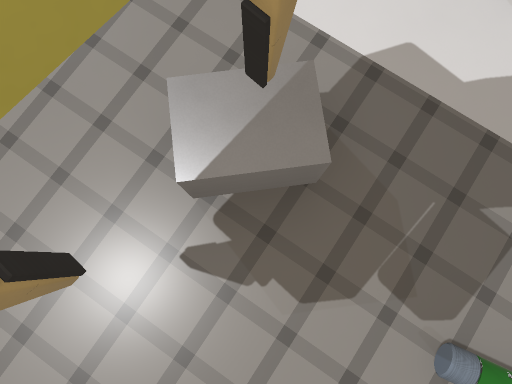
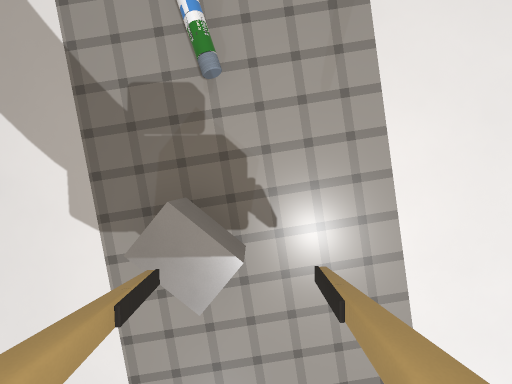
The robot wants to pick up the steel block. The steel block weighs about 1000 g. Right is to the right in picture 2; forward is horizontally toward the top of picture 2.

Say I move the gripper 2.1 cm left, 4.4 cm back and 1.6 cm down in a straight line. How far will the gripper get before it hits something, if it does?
All the way
